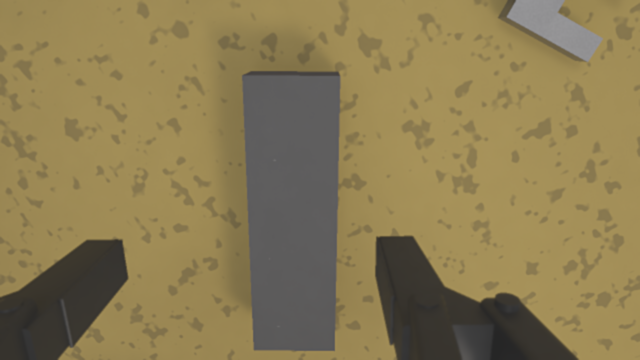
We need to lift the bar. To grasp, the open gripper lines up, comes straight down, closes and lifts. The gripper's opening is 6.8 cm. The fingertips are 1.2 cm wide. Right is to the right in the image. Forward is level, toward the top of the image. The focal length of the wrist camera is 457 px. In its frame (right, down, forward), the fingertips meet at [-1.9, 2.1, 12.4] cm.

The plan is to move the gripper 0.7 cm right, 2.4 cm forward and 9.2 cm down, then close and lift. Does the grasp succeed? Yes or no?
Yes

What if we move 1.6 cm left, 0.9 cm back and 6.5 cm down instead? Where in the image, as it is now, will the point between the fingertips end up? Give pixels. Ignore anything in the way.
[237, 205]

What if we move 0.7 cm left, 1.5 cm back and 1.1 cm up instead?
[218, 328]

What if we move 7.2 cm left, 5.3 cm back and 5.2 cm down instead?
[102, 315]

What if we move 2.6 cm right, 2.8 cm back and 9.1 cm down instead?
[335, 223]

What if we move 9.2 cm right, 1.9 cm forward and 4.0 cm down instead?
[534, 155]

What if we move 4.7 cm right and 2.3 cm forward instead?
[429, 175]

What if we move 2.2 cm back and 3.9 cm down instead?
[269, 263]

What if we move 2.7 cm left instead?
[152, 257]
